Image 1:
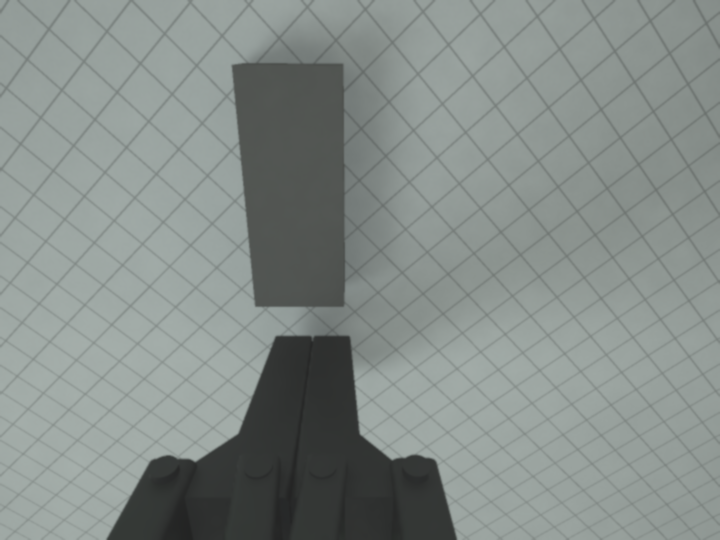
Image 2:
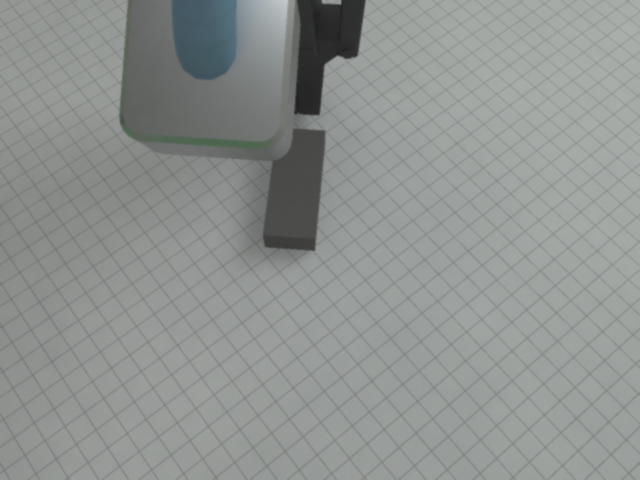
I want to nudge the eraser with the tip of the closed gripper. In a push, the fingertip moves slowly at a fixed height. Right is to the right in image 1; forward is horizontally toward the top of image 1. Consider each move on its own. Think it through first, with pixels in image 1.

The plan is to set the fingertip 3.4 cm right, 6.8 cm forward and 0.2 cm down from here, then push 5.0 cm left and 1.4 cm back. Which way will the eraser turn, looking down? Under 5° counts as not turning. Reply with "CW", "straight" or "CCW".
Center of mass: [296, 191]
Path: [474, 77] to [230, 150]
Looking along the push, its line passes 1.2 cm right of the center of mass.
Pushing on the right turns it counterclockwise.
Answer: CCW

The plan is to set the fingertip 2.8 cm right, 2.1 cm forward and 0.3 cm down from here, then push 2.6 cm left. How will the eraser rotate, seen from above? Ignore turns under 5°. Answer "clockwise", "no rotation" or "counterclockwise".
Center of mass: [296, 191]
Path: [426, 286] to [316, 286]
Looking along the push, its line passes 2.3 cm left of the center of mass.
Pushing on the left turns it clockwise.
Answer: clockwise

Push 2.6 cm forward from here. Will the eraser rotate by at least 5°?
Center of mass: [296, 191]
Path: [313, 366] to [310, 272]
Looking along the push, its line passes 0.2 cm right of the center of mass.
That leaves almost no lever to turn it.
Answer: No.
